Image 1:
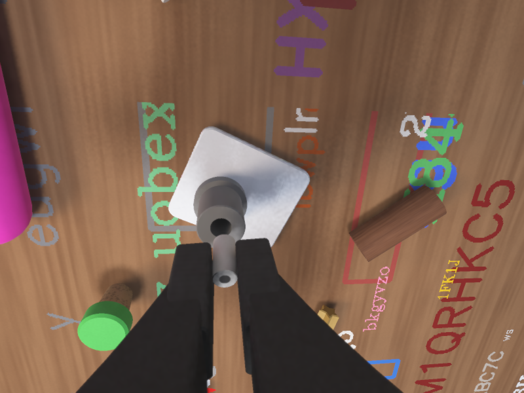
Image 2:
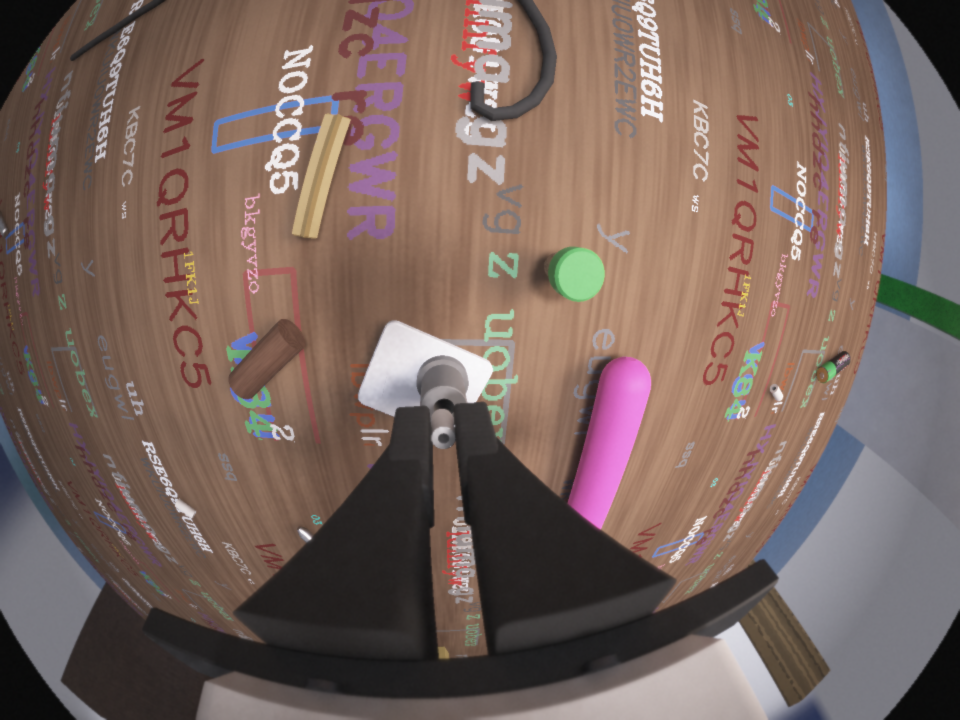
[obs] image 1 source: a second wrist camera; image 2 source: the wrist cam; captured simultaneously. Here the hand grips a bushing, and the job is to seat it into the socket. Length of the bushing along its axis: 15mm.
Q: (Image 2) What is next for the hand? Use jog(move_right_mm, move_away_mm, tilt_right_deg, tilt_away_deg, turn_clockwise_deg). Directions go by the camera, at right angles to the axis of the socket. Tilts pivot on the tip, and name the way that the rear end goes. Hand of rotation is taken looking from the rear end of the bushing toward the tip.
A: jog(0.9, 0.9, -1, 11, 0)
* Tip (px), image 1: (224, 242)
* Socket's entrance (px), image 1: (221, 228)
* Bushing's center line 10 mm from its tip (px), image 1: (224, 266)
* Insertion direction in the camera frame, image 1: [-0.12, -0.38, 0.92]
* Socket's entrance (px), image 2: (444, 407)
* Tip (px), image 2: (441, 418)
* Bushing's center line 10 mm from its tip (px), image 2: (443, 431)
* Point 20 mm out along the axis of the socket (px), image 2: (446, 443)
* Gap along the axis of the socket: 8.3 mm
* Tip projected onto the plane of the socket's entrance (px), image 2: (441, 405)
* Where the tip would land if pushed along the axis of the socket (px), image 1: (223, 230)
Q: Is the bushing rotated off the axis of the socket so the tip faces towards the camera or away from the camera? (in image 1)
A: Towards
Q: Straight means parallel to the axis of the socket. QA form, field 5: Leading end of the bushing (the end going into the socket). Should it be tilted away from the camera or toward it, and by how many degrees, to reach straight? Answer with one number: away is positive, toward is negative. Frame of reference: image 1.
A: 11°
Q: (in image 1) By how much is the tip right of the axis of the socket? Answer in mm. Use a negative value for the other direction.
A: 0.9
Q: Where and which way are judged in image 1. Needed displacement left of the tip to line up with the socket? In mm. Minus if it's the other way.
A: 0.9
